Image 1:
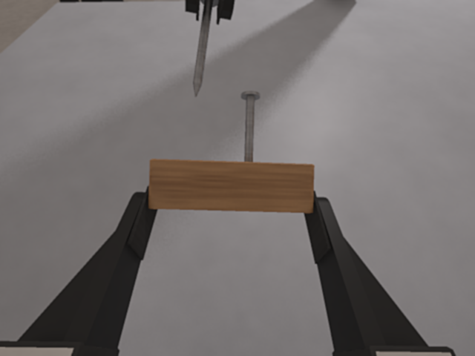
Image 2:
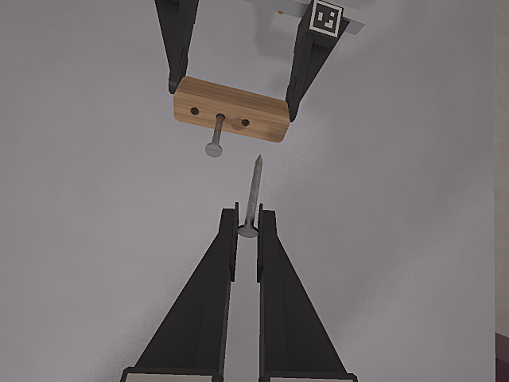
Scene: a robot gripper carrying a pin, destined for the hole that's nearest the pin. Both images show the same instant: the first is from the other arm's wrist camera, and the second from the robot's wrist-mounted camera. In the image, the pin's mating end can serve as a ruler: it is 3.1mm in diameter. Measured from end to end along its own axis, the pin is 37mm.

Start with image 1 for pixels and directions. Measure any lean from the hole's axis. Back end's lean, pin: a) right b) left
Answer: a

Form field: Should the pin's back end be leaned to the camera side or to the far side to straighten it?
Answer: The back end should be leaned 3° to the camera side.

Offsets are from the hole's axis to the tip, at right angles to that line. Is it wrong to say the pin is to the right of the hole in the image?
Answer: Yes

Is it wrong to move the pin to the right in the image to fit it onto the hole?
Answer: No
